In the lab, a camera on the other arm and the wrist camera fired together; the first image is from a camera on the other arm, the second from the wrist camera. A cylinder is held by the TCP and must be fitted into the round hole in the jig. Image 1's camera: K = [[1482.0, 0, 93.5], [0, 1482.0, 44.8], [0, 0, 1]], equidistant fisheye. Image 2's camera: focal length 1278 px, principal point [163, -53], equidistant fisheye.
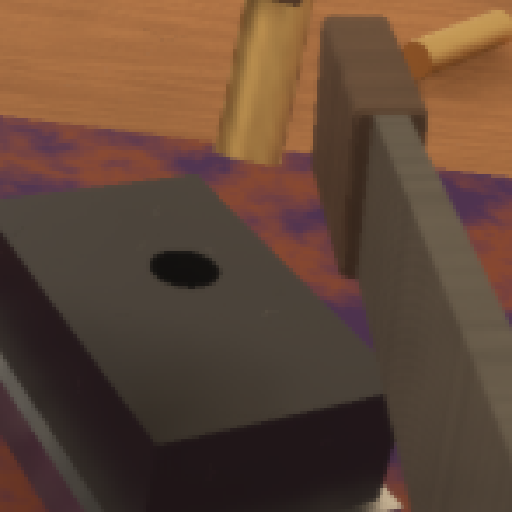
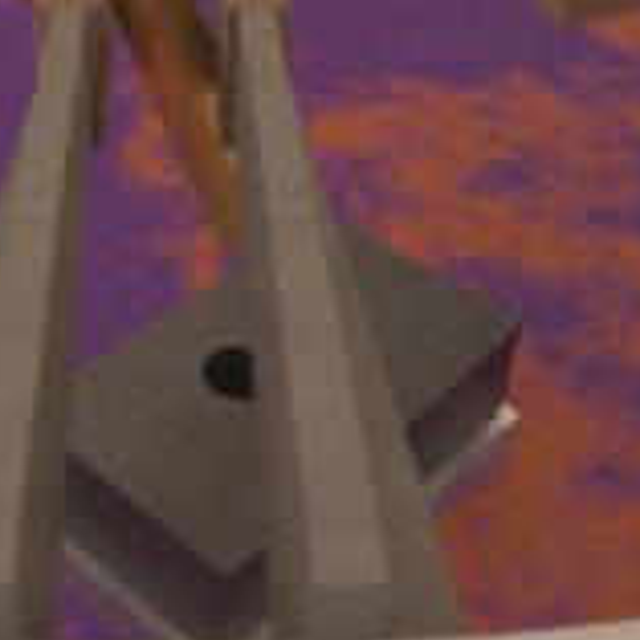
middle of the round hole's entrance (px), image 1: [184, 268]
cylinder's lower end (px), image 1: [247, 157]
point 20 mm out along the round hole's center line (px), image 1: [200, 164]
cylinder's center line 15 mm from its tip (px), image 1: [266, 65]
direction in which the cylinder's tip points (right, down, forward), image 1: [-0.19, 0.98, 0.05]
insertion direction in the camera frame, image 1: [-0.10, 0.91, 0.39]
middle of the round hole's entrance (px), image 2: [241, 372]
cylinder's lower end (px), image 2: [249, 226]
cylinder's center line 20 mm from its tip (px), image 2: [206, 124]
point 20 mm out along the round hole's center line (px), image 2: [248, 276]
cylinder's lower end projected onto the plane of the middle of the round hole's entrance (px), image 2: [241, 339]
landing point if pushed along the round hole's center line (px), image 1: [226, 280]
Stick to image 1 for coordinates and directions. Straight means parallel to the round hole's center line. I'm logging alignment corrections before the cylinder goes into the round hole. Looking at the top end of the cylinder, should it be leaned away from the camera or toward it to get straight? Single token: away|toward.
toward
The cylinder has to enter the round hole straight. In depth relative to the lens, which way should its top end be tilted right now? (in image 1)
Toward the lens
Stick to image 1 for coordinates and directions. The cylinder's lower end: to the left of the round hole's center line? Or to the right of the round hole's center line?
right
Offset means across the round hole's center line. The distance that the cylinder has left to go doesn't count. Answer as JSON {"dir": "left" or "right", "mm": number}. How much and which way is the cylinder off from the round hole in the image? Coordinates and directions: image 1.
{"dir": "right", "mm": 7.3}
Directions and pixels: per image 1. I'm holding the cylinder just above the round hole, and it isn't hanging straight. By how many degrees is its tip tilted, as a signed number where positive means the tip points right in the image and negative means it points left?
-3°
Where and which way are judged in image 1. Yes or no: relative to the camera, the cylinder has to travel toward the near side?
No
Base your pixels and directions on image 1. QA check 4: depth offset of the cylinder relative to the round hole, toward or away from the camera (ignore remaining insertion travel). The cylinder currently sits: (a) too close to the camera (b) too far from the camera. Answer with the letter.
a
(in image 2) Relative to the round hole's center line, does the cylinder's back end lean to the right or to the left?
left
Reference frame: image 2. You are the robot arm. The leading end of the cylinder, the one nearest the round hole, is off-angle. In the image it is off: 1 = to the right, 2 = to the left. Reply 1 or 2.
1
